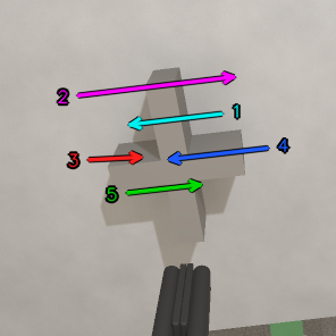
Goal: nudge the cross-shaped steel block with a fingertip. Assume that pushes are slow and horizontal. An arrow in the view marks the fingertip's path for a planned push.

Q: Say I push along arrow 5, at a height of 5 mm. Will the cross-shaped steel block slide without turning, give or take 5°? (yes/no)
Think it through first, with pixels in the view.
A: The push goes from [128, 192] to [199, 184].
In the view, it goes mostly right.
The center of mass is at [179, 158]. Projected to the push's height, it's at [181, 151].
The push's line passes below the center of mass.
Pushing right, below the center of mass, turns it counterclockwise.
Answer: no
